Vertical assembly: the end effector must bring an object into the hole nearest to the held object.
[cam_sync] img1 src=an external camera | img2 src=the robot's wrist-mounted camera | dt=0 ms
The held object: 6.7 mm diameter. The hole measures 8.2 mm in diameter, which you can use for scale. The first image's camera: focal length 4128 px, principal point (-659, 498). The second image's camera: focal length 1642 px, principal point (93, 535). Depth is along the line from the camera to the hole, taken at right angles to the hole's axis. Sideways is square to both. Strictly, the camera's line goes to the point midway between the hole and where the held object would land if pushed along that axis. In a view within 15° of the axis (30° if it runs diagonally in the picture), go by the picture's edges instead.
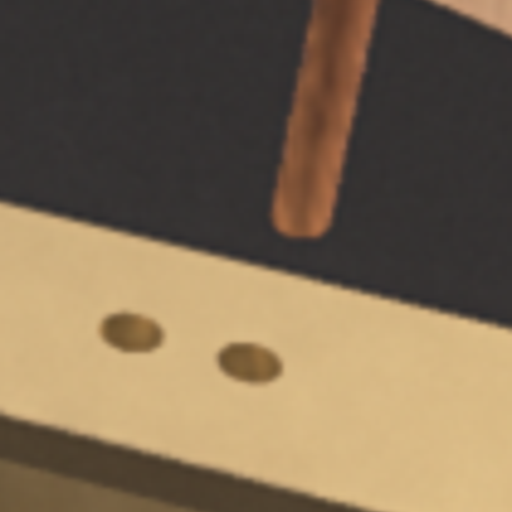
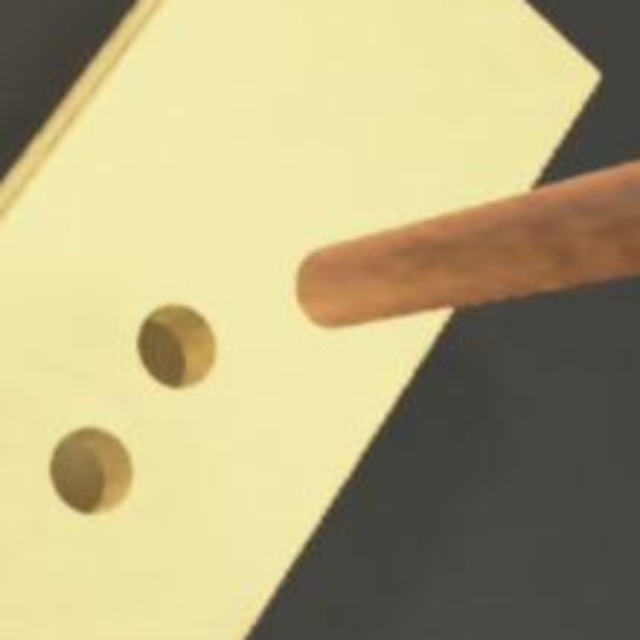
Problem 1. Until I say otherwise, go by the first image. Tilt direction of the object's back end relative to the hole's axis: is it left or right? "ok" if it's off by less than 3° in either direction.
ok

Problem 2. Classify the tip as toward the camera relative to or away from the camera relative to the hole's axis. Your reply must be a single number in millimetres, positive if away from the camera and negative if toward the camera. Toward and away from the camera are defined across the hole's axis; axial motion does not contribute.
-2.3

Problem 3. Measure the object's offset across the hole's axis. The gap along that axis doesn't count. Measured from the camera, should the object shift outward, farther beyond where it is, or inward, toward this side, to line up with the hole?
Outward

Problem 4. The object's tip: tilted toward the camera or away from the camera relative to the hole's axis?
Away

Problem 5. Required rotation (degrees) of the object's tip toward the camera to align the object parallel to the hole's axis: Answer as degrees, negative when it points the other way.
7
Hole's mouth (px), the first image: (249, 363)
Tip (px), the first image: (300, 218)
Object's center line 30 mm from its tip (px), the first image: (340, 27)
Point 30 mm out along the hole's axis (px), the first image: (296, 168)
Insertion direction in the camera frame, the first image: [-0.04, 0.75, 0.66]
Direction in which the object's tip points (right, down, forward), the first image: [0.02, 0.68, 0.74]
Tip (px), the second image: (330, 287)
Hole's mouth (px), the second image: (177, 346)
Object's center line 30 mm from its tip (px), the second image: (592, 228)
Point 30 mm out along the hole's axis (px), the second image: (330, 273)
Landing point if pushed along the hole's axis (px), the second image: (205, 345)
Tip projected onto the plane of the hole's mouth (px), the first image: (261, 377)
